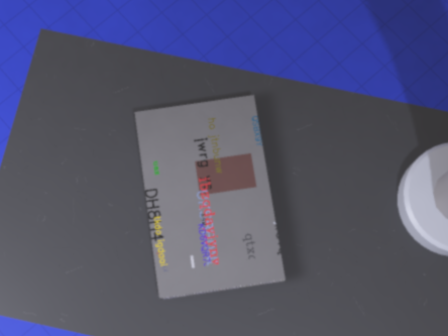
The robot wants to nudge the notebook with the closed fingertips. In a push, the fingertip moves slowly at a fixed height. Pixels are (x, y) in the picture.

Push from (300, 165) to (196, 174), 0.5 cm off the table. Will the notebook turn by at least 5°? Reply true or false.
true
